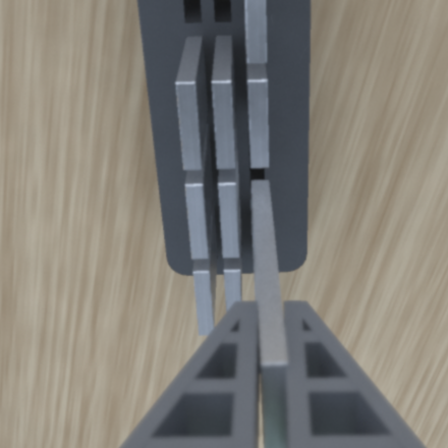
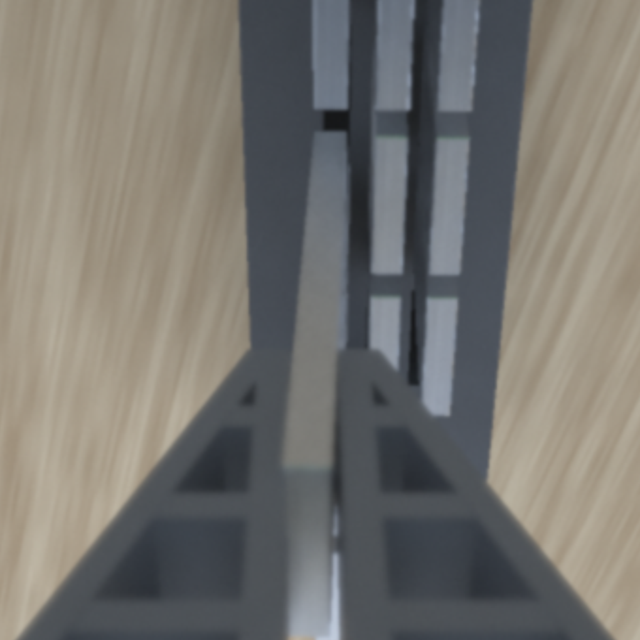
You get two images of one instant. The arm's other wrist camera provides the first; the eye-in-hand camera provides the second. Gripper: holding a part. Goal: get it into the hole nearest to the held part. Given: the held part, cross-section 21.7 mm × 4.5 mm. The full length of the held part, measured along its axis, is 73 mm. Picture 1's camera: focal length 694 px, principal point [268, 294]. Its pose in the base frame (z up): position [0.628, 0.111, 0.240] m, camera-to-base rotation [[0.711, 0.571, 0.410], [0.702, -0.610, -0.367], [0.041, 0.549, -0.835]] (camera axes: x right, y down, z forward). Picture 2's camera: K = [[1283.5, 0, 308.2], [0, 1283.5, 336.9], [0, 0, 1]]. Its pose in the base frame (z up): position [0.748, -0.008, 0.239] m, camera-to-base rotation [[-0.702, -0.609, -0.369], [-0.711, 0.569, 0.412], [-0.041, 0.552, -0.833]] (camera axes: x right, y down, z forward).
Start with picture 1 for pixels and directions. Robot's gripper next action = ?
It's lined up and straight, so slide it straight in.
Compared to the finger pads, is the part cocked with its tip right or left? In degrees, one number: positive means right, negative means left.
-2
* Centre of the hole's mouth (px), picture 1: [256, 156]
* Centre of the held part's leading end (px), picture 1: [261, 218]
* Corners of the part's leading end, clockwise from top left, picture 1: [251, 180], [268, 179], [270, 253], [253, 254]
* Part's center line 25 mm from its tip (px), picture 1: [264, 267]
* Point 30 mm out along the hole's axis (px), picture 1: [259, 197]
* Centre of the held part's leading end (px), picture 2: [330, 201]
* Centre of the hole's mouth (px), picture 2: [336, 85]
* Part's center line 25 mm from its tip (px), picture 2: [324, 292]
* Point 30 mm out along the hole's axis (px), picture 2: [332, 163]
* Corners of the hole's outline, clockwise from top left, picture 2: [322, 22], [351, 23], [350, 145], [322, 145]
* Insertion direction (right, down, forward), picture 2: [0.04, -0.55, 0.83]
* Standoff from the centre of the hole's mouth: 42.4 mm
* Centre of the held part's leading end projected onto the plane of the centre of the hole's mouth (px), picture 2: [336, 85]
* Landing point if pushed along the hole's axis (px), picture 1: [256, 156]
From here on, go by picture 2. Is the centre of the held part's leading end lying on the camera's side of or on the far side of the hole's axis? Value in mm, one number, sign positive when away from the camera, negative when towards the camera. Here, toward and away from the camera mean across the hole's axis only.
0.0
